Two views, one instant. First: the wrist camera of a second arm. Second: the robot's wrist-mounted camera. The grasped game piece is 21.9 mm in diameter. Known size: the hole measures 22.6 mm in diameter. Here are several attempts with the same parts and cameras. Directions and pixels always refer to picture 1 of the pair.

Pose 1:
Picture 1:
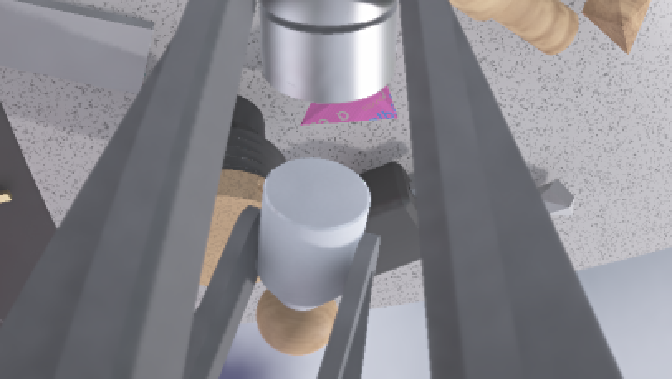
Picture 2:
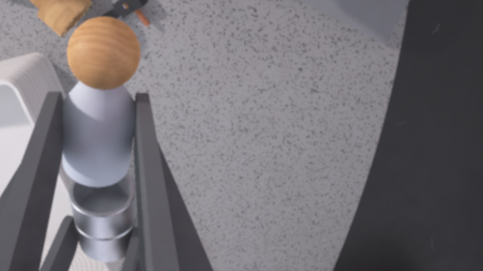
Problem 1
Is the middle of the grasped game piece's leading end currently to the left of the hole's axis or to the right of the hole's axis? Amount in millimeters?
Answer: Left, 2.6 mm

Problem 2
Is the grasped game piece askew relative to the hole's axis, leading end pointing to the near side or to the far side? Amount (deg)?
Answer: Near side, 2 degrees

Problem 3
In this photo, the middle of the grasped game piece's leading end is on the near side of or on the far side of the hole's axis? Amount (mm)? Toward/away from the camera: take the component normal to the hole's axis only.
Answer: Near side, 8.4 mm

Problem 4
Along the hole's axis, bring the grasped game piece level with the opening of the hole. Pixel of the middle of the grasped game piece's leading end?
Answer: (315, 91)

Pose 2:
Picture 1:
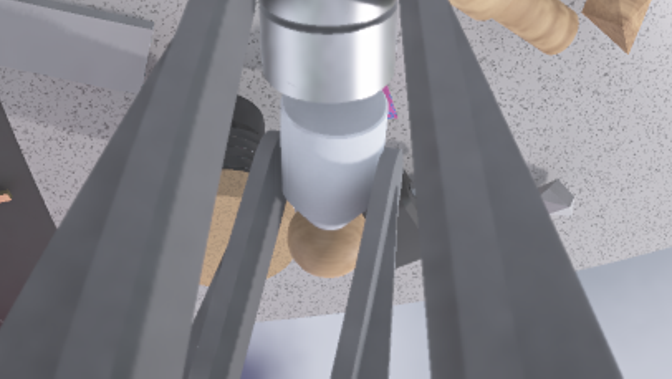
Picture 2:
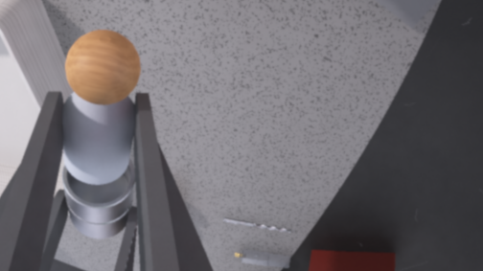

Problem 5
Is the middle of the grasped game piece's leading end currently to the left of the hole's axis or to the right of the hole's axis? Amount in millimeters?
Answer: Right, 1.1 mm

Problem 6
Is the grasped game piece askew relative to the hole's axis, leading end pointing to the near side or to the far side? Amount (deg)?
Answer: Near side, 5 degrees

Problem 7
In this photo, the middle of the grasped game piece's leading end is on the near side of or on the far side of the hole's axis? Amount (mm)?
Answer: Far side, 1.5 mm

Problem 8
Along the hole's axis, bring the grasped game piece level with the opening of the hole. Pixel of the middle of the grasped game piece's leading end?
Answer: (334, 63)

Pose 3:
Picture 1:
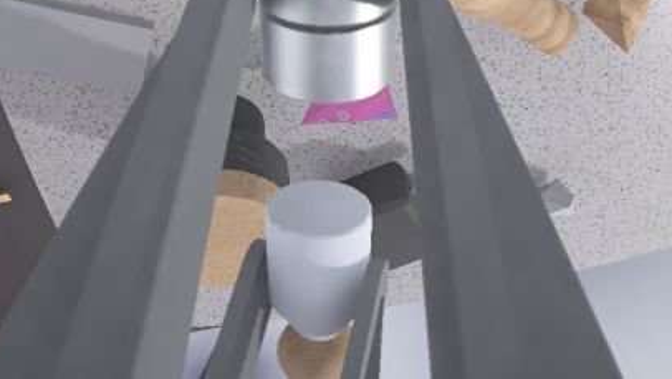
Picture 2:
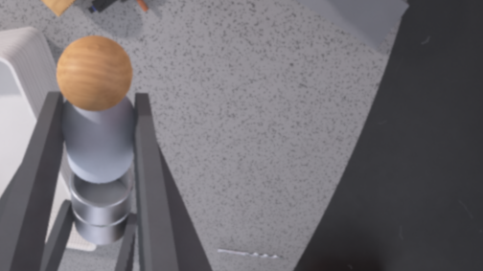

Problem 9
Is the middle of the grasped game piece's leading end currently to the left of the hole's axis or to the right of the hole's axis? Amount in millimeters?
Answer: Left, 2.5 mm

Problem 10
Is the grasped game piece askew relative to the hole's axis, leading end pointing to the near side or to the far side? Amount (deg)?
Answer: Far side, 8 degrees

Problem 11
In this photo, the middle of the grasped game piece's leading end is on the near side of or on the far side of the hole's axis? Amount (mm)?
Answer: Near side, 9.0 mm

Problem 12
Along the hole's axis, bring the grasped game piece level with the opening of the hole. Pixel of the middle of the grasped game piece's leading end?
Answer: (315, 92)

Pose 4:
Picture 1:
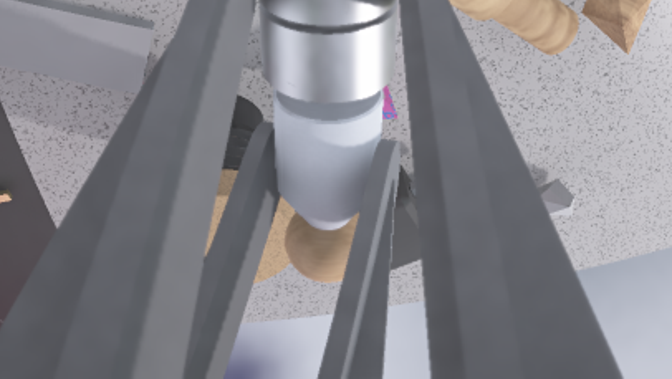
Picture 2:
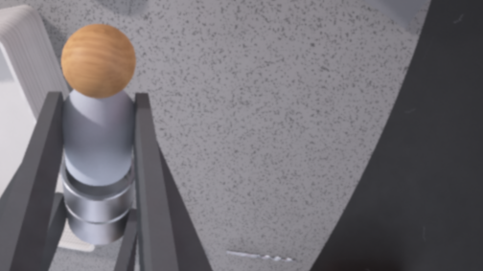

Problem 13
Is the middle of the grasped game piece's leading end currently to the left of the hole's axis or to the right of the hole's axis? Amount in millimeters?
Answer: Left, 0.2 mm

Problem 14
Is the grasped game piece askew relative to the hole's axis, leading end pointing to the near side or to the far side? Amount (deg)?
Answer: 0 degrees

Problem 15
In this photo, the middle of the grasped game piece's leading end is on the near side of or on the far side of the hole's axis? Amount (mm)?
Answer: Near side, 0.1 mm

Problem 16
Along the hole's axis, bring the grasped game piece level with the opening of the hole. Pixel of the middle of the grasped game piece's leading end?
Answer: (328, 67)

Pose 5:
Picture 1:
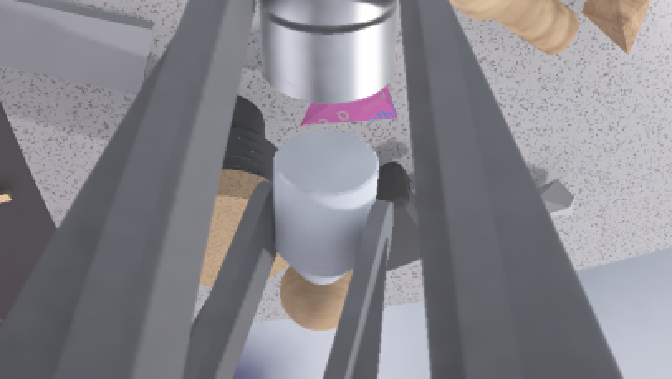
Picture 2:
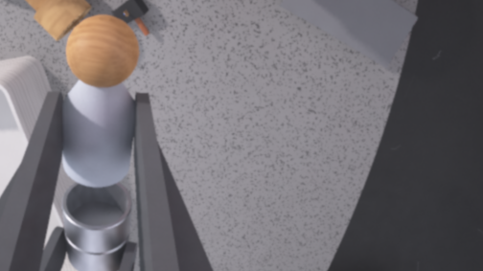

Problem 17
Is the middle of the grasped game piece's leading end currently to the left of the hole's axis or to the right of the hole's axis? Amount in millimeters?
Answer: Left, 0.6 mm

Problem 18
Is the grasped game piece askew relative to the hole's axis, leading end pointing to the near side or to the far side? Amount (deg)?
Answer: Near side, 1 degree

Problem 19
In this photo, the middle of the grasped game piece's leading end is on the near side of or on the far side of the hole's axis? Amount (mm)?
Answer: Near side, 1.7 mm

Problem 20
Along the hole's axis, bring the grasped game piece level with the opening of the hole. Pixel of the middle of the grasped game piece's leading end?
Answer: (325, 72)
